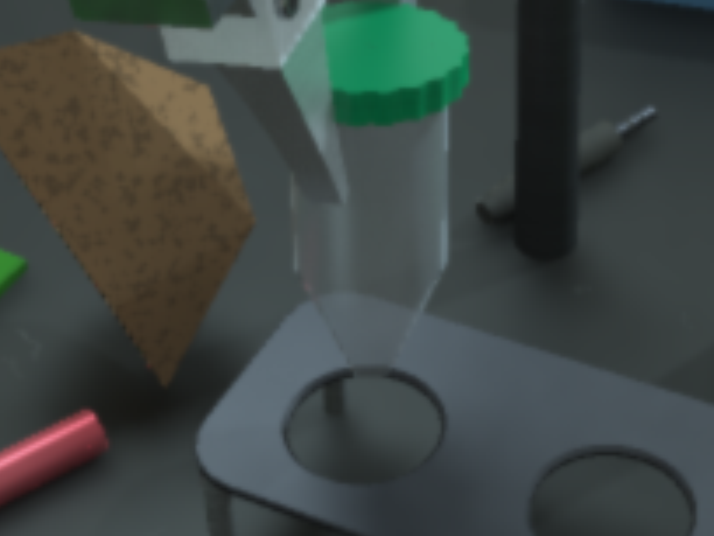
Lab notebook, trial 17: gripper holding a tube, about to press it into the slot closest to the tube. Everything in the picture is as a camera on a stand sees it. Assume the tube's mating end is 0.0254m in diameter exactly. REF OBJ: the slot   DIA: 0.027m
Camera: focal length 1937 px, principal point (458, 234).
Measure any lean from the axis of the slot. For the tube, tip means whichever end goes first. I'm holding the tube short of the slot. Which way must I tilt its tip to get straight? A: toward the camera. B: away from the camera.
B
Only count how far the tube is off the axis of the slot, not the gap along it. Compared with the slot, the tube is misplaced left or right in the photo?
Right
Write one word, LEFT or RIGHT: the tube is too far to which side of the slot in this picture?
RIGHT
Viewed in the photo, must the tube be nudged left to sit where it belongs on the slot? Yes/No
Yes
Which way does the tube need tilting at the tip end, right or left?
Right
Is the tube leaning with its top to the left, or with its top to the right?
Top to the right
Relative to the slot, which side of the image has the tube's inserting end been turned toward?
Left
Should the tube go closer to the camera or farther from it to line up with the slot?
Closer
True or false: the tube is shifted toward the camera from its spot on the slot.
False
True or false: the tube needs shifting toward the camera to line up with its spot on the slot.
True
